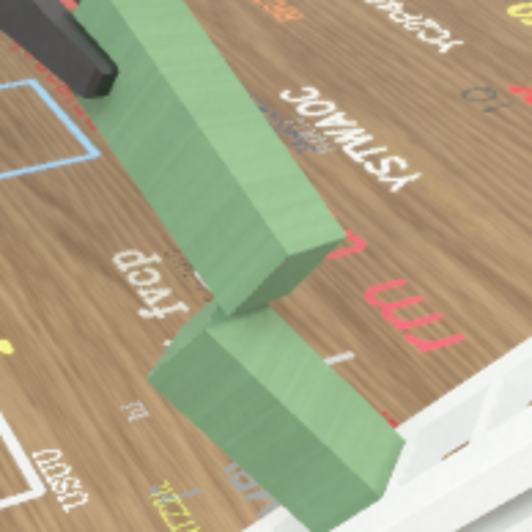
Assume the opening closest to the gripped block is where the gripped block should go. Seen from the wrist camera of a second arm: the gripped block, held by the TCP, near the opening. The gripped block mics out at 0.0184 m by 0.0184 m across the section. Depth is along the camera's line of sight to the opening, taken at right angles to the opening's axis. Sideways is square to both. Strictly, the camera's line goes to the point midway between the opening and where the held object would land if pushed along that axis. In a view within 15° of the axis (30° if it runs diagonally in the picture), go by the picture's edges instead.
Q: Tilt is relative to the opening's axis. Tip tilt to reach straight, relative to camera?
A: 21.3° away from the camera.
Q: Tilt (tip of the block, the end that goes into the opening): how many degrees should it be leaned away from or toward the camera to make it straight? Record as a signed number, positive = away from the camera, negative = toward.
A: 21.3°
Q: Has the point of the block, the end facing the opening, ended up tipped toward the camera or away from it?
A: Toward the camera
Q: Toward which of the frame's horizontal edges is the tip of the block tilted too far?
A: Toward the bottom edge
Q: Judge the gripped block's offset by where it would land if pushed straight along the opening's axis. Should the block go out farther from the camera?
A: No
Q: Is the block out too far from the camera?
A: Yes
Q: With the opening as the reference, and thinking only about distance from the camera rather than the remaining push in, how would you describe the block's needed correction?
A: Closer to the camera
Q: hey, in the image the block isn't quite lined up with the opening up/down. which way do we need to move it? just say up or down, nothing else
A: down
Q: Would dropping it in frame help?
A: Yes
